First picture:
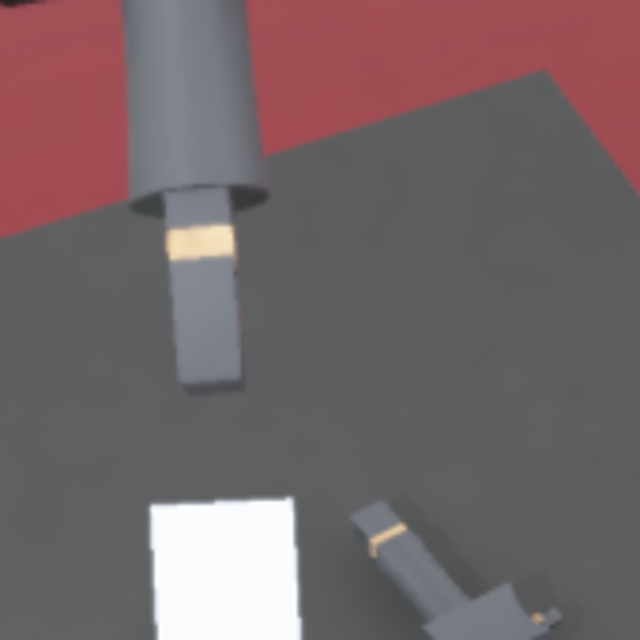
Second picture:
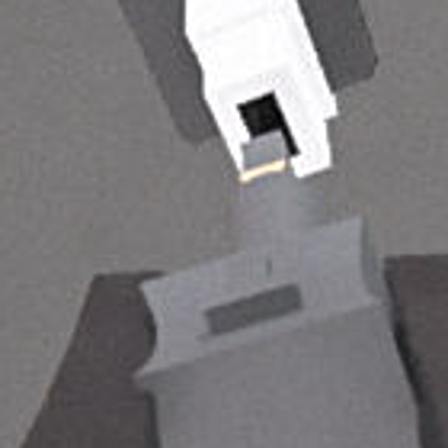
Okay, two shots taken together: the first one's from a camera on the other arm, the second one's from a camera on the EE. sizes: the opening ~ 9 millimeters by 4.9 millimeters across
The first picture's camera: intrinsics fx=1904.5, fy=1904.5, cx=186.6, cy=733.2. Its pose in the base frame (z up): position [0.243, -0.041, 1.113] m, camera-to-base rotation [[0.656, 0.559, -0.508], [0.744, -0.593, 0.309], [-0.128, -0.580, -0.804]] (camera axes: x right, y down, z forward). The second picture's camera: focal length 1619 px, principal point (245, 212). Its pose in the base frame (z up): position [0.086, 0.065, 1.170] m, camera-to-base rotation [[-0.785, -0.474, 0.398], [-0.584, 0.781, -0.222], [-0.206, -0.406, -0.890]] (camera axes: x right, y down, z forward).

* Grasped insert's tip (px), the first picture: (213, 388)
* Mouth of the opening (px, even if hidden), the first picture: (221, 517)
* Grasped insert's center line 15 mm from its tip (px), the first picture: (198, 186)
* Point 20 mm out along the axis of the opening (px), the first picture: (207, 254)
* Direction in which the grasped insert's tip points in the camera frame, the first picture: [0.08, 0.99, 0.07]
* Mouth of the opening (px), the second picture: (268, 130)
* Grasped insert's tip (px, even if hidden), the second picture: (272, 170)
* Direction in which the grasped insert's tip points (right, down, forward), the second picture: [-0.02, -0.41, 0.91]
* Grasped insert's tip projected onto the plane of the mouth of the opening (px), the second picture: (268, 129)
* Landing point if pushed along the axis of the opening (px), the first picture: (220, 517)

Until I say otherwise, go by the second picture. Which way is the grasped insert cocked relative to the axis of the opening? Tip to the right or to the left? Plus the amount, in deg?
0°

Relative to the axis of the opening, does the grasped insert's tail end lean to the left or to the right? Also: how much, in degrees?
0°

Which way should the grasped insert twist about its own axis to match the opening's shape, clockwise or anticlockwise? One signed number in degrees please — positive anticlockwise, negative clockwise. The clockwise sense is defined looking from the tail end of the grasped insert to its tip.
4

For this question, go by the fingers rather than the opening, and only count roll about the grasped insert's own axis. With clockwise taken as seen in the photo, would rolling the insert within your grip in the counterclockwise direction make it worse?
Yes

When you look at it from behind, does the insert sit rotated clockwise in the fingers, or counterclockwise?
counterclockwise

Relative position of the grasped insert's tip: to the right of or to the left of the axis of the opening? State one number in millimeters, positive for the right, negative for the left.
0

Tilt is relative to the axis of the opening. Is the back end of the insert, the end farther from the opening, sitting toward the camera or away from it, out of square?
Toward the camera

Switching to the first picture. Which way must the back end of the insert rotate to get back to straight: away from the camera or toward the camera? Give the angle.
Away from the camera, 5°

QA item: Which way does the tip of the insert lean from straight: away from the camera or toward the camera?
The tip leans 5° away from the camera.
